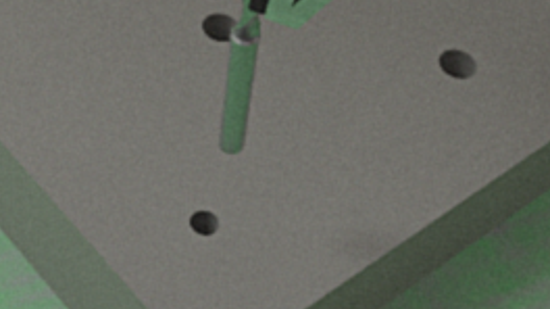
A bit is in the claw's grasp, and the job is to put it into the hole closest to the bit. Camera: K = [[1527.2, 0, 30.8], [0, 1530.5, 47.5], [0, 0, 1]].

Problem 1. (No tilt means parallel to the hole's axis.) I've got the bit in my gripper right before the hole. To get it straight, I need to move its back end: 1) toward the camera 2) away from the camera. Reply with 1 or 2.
2
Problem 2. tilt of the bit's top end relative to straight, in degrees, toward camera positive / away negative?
+5°
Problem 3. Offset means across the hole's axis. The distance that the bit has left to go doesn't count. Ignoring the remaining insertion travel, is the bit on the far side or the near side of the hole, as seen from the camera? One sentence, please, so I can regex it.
It is on the near side.
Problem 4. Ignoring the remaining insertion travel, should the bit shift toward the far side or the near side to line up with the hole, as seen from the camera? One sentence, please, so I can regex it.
It should shift toward the far side.
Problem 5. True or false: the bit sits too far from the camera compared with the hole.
False
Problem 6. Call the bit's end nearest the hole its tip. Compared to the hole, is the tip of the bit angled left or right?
Right.
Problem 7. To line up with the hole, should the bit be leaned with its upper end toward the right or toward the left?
Its upper end should be leaned toward the right.
